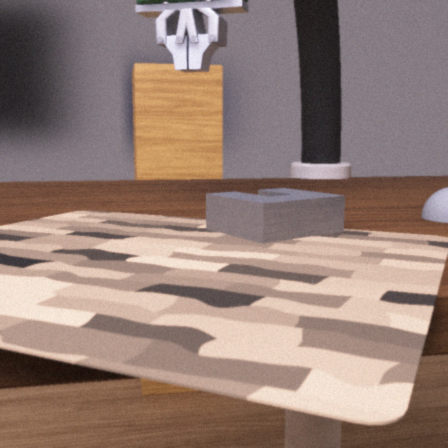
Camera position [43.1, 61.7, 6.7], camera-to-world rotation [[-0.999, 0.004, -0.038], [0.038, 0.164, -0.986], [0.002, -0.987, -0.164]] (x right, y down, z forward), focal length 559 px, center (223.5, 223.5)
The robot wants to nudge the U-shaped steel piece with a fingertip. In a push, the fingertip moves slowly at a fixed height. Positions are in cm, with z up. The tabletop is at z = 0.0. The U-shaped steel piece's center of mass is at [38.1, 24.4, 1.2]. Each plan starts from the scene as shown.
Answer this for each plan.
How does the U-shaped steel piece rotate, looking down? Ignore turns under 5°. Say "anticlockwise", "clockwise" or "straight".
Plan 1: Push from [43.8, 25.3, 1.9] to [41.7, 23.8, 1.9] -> clockwise
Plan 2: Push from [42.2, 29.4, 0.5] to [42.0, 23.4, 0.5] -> clockwise
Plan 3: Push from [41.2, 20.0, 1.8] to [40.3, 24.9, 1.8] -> anticlockwise
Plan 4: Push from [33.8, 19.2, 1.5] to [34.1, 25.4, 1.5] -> clockwise
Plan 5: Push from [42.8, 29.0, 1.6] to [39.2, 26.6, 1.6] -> anticlockwise
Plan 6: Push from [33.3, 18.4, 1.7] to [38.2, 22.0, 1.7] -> anticlockwise
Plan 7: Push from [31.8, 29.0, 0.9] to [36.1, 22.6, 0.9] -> anticlockwise
